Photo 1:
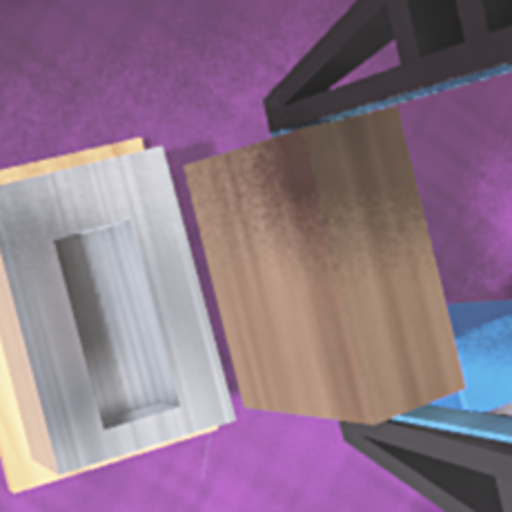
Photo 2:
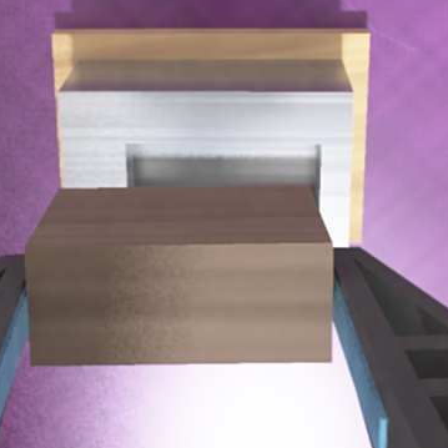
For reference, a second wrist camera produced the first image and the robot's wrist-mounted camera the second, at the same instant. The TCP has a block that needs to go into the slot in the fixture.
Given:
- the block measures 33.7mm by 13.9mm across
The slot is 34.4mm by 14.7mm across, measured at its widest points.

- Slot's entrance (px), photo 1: [117, 323]
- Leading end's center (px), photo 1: [255, 274]
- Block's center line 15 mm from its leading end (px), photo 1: [327, 267]
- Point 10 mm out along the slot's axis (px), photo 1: [135, 322]
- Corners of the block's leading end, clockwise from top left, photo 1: [183, 165], [266, 145], [324, 378], [243, 407]
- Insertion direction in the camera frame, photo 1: [-0.21, 0.07, 0.97]
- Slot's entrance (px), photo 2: [223, 182]
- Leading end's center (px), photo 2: [184, 235]
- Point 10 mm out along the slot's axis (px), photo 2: [221, 205]
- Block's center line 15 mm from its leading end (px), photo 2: [181, 273]
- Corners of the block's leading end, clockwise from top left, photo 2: [59, 188], [308, 184], [308, 282], [63, 286]
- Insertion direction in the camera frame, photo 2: [0.05, -0.31, 0.95]
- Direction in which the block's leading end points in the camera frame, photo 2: [0.01, -0.17, 0.99]
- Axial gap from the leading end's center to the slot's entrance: 39.3 mm
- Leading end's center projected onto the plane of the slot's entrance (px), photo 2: [199, 137]
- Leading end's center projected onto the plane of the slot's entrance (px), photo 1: [155, 288]
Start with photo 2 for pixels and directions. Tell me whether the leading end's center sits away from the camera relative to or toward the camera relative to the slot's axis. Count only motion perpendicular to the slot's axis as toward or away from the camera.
Toward
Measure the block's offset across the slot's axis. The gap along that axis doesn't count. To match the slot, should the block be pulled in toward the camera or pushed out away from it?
Pushed out
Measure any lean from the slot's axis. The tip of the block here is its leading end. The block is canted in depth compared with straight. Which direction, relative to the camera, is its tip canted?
Away from the camera
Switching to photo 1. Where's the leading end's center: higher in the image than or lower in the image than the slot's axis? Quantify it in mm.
5.5 mm higher
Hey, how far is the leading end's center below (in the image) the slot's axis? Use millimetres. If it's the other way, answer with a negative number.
-5.5
